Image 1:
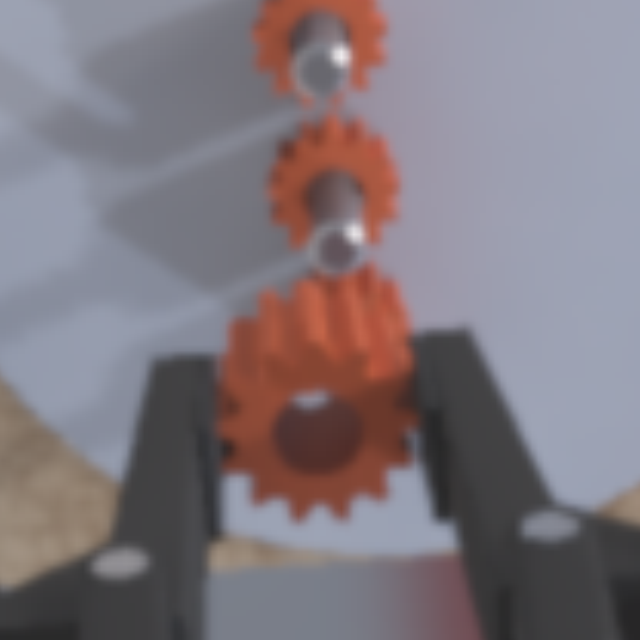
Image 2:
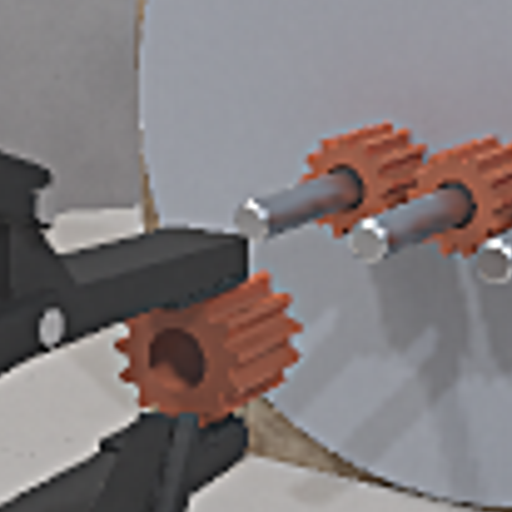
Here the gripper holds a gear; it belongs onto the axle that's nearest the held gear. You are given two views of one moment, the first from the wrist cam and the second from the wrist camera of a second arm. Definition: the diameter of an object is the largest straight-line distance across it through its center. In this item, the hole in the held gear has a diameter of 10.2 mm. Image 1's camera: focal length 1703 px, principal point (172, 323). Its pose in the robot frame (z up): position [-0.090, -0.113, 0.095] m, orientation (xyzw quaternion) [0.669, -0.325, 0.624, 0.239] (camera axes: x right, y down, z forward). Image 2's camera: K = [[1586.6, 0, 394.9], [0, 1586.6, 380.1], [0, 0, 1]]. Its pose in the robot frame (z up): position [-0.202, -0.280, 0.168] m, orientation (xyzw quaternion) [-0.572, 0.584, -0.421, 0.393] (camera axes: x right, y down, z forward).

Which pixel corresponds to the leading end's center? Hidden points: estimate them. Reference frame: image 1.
(310, 365)

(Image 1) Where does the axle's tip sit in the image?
(337, 250)

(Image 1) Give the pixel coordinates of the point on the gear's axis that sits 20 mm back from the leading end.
(317, 434)

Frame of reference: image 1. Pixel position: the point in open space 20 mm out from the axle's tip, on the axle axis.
(339, 286)

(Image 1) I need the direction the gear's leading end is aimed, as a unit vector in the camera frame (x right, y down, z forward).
[0.03, -0.35, 0.93]

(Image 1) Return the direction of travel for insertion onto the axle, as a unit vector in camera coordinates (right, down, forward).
[0.08, -0.28, 0.96]

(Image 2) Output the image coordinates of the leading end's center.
(242, 328)

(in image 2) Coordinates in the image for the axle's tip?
(366, 242)

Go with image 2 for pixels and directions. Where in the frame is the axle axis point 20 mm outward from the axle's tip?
(309, 267)

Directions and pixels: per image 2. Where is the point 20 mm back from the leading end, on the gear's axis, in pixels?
(177, 360)

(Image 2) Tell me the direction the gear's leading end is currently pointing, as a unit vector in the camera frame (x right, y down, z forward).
[0.41, -0.27, 0.87]

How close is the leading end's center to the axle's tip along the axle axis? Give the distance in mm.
45.2 mm

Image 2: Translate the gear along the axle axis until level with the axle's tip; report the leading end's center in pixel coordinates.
(378, 266)

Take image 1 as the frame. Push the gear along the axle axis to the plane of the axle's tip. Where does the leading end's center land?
(310, 270)

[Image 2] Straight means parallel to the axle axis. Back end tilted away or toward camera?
toward

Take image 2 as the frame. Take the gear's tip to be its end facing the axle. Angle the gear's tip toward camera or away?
toward
